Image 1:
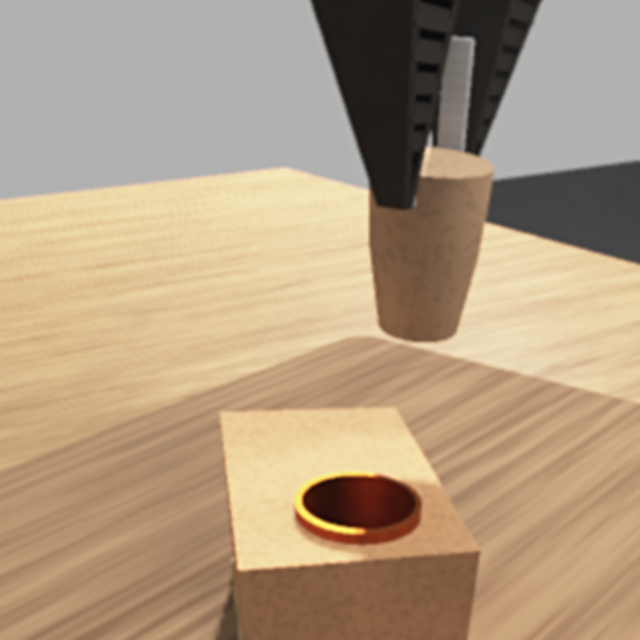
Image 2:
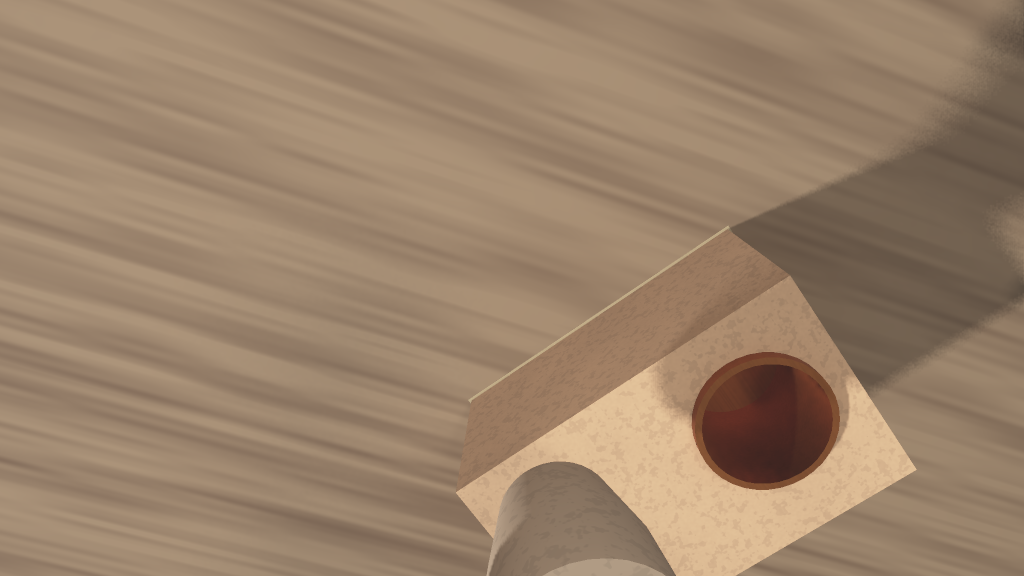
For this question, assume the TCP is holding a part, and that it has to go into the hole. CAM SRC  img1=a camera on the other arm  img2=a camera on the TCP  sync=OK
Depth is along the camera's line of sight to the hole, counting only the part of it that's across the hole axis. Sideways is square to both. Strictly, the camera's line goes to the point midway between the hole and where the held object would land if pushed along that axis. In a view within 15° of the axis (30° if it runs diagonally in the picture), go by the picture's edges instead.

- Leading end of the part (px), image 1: (417, 326)
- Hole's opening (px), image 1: (358, 500)
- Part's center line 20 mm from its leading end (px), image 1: (424, 243)
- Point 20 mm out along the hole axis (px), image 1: (361, 418)
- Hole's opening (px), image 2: (767, 425)
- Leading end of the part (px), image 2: (557, 516)
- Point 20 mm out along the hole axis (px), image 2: (799, 471)
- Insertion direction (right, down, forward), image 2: [0.02, -0.26, 0.97]
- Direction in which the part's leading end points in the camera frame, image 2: [-0.08, -0.21, 0.97]
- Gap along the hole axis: 28.3 mm
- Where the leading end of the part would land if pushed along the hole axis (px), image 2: (552, 443)
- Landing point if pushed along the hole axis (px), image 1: (410, 430)
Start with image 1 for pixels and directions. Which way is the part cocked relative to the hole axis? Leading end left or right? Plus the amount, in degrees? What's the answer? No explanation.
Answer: 0°
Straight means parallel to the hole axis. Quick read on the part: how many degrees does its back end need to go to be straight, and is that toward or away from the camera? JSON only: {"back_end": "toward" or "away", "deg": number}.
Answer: {"back_end": "away", "deg": 6}
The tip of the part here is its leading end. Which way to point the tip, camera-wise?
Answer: Toward the camera.
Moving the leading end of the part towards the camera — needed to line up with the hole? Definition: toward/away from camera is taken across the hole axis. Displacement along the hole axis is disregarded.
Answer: Yes
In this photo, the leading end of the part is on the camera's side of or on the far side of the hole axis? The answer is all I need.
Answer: Far side
